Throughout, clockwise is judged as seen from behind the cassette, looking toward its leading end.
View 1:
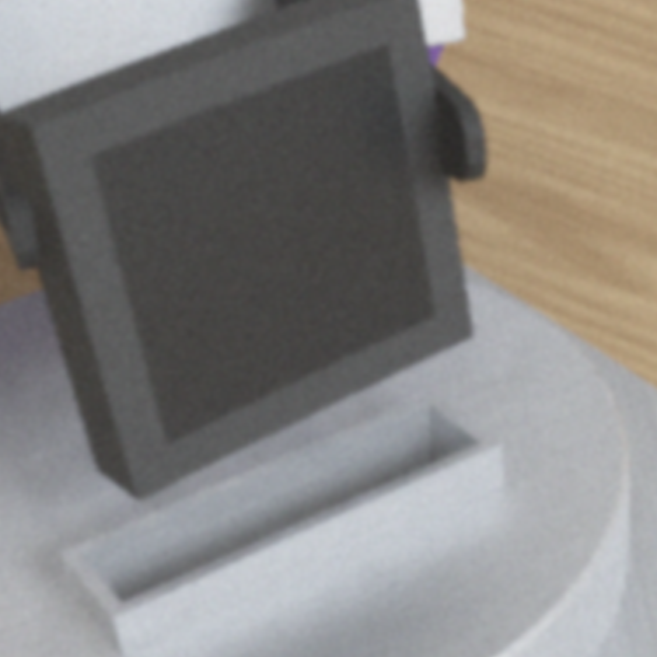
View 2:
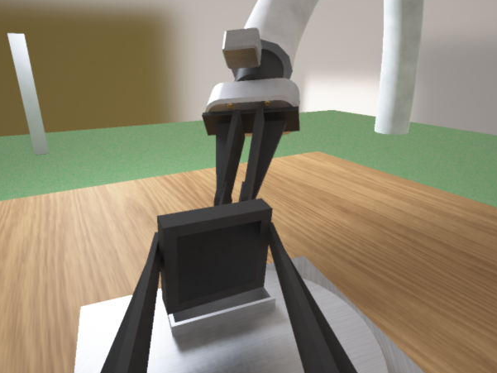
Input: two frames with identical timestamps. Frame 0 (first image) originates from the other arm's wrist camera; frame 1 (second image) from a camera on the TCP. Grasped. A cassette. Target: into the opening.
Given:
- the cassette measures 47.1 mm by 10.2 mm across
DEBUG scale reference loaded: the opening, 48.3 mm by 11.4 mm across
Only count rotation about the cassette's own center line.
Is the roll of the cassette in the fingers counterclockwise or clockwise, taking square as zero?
counterclockwise

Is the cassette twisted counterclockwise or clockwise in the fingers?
counterclockwise

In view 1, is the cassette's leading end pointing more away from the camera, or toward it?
away
